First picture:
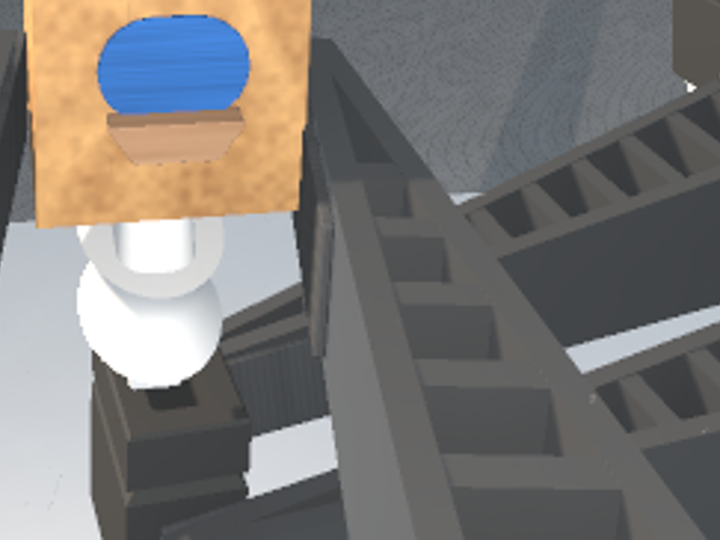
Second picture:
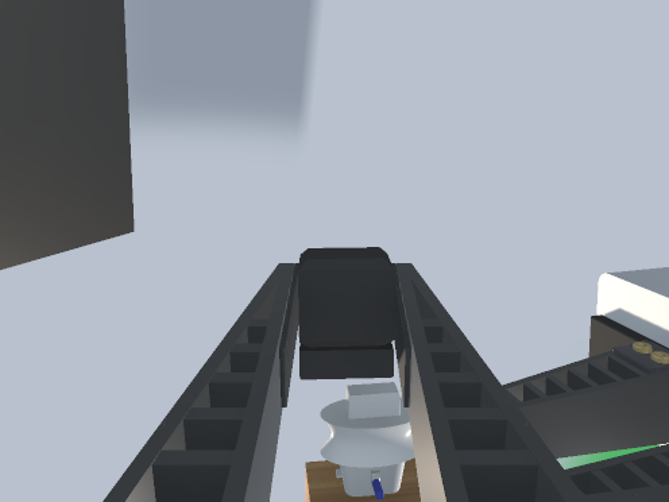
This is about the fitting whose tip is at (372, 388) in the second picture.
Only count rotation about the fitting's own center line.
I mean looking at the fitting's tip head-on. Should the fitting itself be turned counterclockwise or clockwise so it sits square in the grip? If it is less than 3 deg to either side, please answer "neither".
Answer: Counterclockwise
